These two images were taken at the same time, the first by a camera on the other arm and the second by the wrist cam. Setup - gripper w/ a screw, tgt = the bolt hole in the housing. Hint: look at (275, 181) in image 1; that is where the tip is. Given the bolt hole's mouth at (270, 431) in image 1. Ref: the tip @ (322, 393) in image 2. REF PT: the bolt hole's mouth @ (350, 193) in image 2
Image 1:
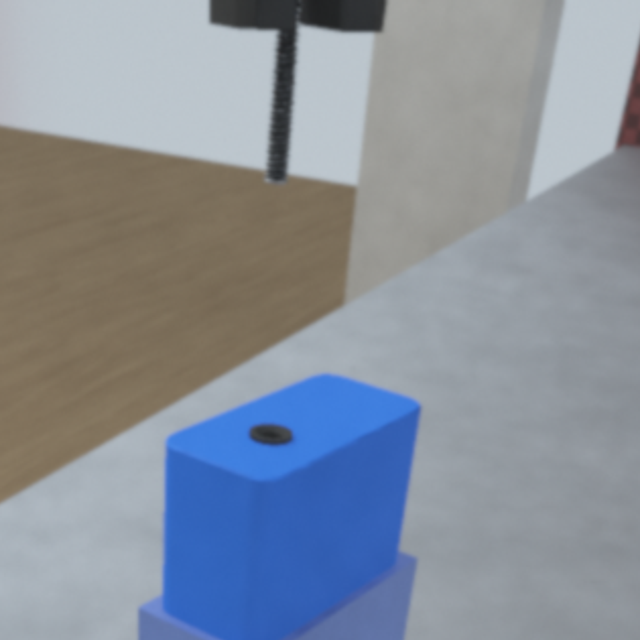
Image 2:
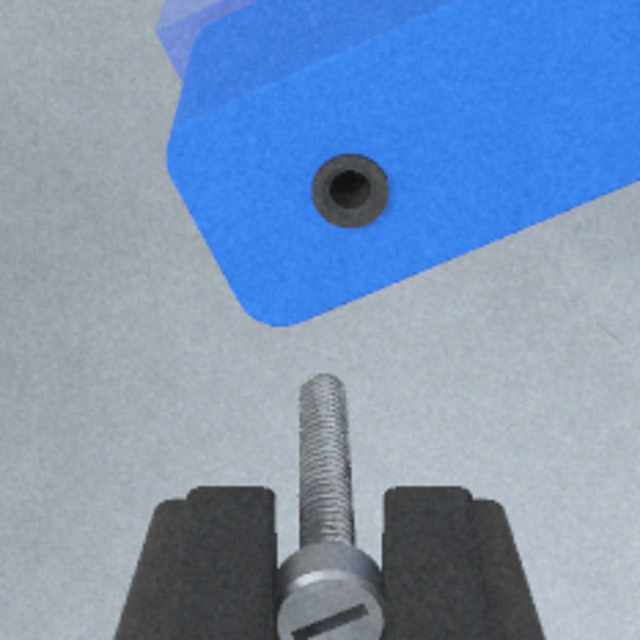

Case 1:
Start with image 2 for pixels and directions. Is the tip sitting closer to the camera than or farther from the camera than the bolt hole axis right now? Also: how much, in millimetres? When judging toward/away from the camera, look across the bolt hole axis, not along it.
Farther, 0.1 mm

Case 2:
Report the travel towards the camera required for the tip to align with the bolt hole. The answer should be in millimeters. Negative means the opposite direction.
+0.1
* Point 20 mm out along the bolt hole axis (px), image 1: (277, 344)
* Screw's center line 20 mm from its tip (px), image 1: (285, 66)
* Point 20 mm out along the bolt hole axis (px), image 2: (352, 256)
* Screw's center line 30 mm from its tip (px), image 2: (328, 561)
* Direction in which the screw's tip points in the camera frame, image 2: [-0.02, -0.39, 0.92]
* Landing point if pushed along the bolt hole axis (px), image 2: (324, 194)
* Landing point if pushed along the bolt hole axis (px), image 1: (258, 434)

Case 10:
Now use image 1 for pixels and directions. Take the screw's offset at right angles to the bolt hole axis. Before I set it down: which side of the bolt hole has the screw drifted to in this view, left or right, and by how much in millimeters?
Left, 2.9 millimeters
